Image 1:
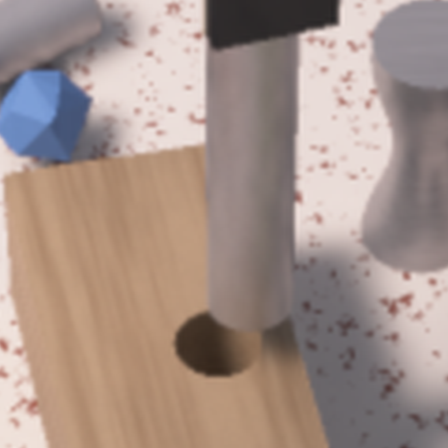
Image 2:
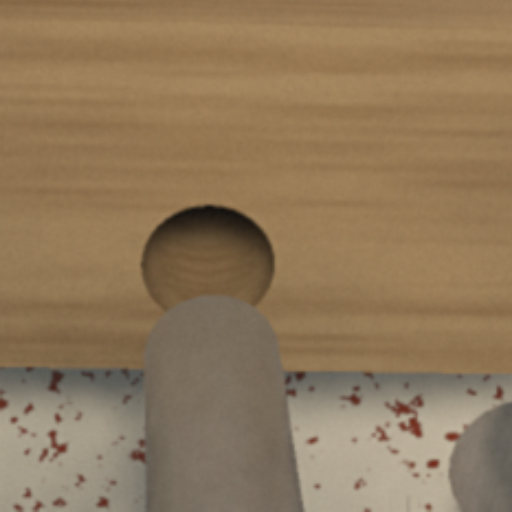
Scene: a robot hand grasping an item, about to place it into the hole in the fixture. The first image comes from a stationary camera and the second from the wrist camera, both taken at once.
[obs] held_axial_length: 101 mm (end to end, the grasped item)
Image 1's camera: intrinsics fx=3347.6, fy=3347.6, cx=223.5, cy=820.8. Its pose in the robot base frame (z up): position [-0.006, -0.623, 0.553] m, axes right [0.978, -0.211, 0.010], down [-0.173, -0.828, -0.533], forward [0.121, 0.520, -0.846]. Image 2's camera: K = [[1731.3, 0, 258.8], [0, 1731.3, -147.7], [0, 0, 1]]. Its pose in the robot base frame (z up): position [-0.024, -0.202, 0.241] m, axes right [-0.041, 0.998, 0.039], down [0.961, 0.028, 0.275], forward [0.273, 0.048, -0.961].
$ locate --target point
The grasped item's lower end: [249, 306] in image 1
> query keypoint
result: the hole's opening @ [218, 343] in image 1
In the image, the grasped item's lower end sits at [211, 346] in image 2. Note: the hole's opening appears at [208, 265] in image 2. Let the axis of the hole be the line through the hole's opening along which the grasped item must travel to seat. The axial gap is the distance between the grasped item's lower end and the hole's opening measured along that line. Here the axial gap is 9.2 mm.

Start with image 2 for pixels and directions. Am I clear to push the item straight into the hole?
No. Shift the item 6.4 mm toward the viewer. Then push it straight in.
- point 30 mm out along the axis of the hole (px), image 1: [219, 241]
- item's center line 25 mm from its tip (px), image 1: [250, 216]
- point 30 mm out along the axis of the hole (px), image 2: [210, 397]
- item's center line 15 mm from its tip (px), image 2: [216, 416]
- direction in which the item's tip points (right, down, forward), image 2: [-0.07, -0.27, 0.96]
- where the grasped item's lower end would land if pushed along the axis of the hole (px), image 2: [210, 308]
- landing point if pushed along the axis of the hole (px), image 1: [249, 336]
